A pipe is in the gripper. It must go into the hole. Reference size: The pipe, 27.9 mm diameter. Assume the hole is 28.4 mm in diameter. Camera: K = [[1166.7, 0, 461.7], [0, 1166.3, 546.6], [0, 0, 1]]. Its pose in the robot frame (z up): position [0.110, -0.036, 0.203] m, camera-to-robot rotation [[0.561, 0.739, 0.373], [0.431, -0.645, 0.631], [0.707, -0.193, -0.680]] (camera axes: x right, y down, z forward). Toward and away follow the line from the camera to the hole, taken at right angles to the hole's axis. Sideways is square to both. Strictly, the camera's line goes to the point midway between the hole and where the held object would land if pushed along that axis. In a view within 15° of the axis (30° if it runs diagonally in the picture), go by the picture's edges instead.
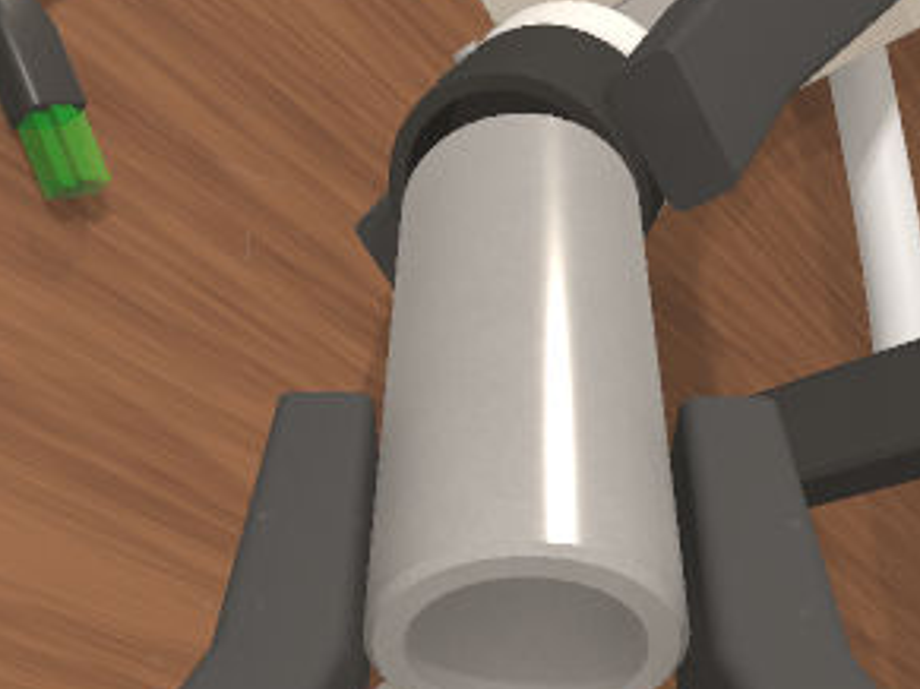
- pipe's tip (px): (520, 221)
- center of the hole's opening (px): (510, 206)
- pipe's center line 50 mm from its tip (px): (524, 556)
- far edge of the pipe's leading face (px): (460, 301)
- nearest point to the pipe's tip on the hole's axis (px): (491, 230)
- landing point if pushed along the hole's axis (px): (538, 196)
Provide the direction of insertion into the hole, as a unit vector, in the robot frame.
[0.00, 0.99, -0.10]
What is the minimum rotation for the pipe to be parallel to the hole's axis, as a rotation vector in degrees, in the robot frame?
[10, -2, -19]
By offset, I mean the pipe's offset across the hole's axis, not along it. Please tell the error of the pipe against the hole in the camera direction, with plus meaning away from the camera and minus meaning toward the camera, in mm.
-3 mm
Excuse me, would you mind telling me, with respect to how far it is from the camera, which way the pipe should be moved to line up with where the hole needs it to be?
Farther from the camera
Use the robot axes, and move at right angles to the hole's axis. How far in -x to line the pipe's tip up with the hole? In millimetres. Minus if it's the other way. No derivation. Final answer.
1
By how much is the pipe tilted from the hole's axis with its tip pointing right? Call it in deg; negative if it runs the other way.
-22
